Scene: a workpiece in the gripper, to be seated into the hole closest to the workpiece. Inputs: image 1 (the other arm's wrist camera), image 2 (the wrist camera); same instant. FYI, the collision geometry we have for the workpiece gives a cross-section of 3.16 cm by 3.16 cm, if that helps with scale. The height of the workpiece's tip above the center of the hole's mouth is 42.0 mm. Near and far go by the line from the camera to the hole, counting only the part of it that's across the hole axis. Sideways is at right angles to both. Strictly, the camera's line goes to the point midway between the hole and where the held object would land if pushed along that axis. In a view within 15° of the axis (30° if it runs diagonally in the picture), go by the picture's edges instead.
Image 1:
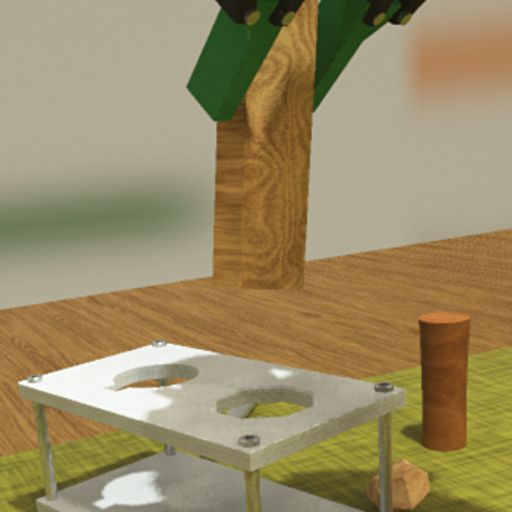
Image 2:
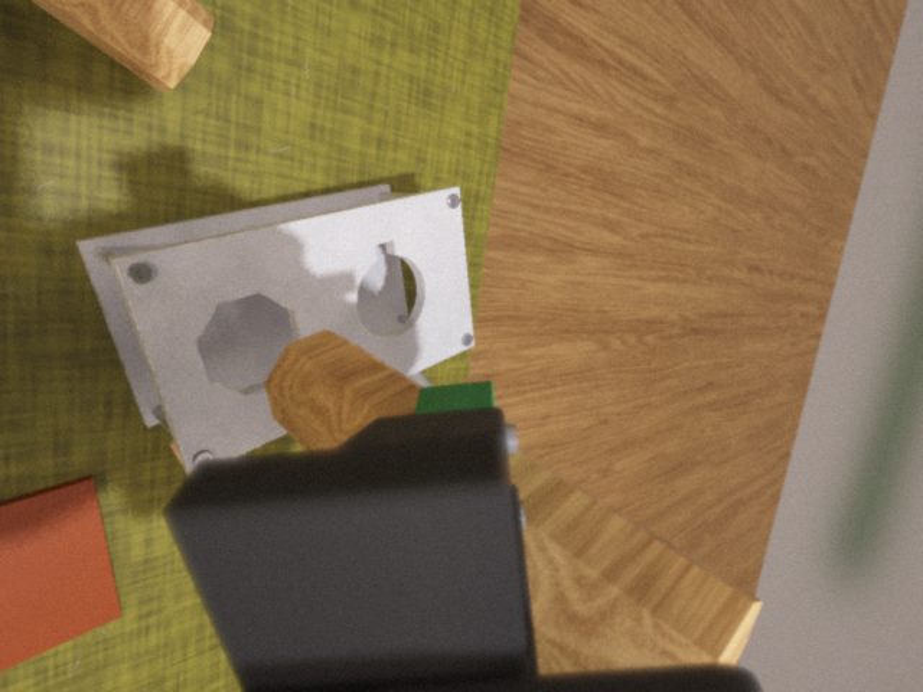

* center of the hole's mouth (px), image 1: [263, 400]
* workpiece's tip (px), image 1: [257, 285]
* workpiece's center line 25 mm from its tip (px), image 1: [259, 213]
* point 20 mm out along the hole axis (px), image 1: [260, 347]
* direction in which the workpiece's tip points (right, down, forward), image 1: [-0.02, 0.97, 0.22]
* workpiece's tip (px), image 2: [315, 379]
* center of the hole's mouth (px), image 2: [254, 345]
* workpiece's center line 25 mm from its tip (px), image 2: [360, 414]
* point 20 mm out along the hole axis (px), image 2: [278, 358]
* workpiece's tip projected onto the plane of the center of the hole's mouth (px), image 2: [259, 348]
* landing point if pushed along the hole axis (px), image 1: [264, 398]

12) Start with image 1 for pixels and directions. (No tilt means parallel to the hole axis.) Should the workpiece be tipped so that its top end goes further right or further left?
left

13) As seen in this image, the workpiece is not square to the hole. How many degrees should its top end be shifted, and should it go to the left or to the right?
6 degrees, to the left

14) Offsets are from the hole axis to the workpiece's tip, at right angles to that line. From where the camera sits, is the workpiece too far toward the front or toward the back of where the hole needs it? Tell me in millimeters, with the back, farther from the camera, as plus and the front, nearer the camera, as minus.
+2.5 mm

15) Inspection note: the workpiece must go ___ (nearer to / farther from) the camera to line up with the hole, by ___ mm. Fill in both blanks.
Nearer to, 2.5 mm

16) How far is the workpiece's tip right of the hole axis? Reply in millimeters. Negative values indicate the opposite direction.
0.3

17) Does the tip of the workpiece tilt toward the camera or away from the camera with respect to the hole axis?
toward

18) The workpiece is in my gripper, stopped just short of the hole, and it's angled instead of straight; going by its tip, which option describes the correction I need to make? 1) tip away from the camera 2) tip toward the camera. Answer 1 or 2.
1

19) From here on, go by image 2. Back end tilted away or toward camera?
away

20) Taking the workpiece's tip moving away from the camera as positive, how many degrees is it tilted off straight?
-6°
